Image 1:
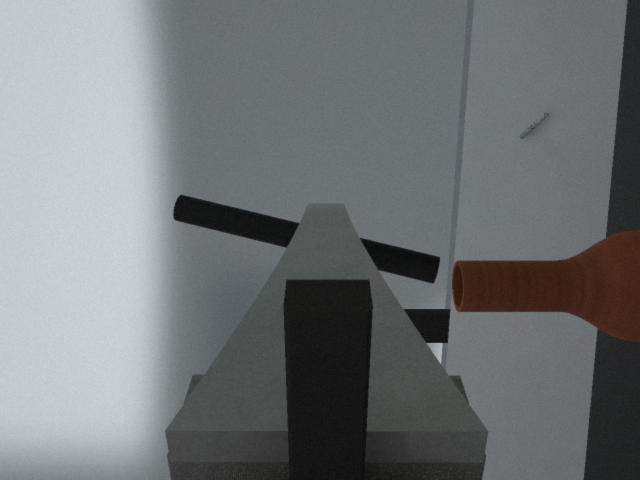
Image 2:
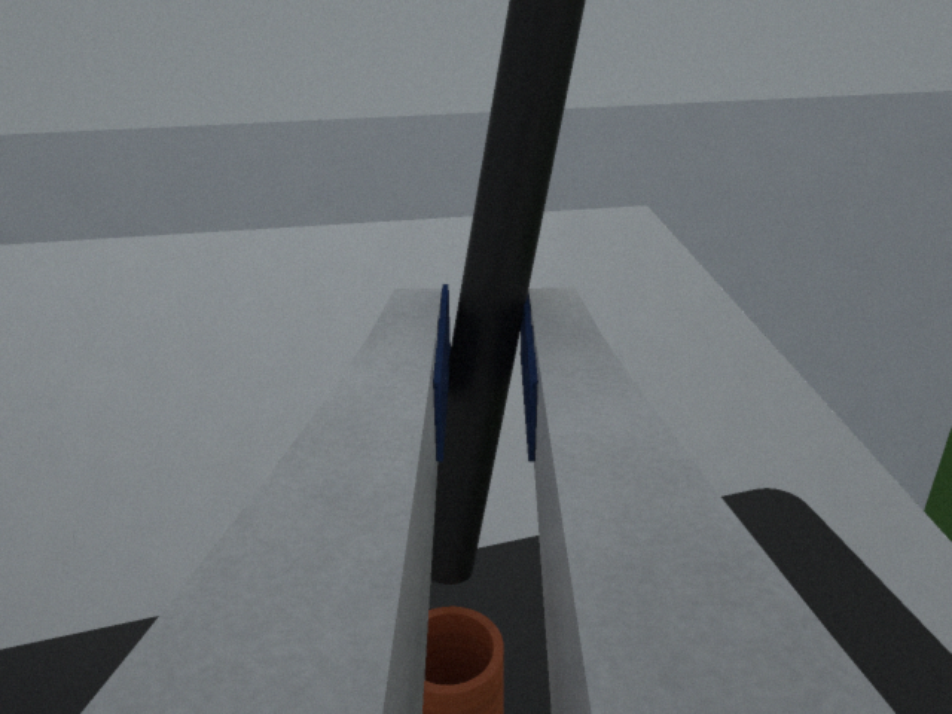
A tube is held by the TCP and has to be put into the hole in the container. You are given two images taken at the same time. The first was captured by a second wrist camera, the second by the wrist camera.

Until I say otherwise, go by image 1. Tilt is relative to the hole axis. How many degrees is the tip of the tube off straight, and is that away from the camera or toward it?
3°, toward the camera
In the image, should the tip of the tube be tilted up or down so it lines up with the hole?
up
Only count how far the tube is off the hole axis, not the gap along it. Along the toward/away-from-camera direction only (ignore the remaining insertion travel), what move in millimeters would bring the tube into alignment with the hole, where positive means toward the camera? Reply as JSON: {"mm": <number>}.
{"mm": 11}
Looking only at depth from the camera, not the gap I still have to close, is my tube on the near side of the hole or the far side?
It's on the far side.
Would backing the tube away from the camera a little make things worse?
Yes
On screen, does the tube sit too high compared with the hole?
Yes
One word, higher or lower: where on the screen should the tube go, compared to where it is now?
lower
